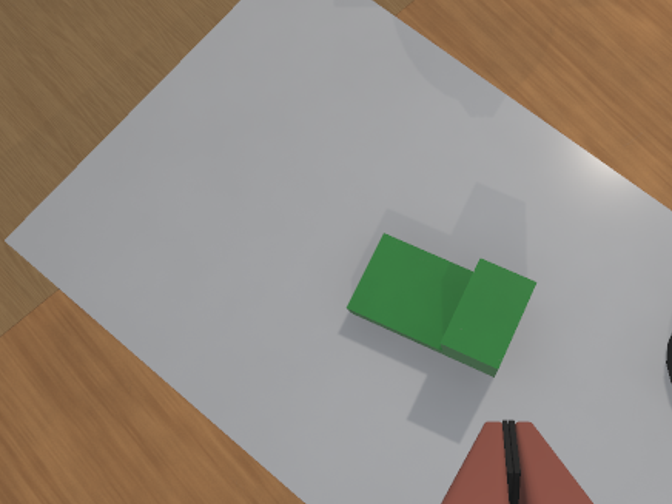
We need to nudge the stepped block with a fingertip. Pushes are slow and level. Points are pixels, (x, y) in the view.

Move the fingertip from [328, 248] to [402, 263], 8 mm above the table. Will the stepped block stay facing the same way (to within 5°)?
No.
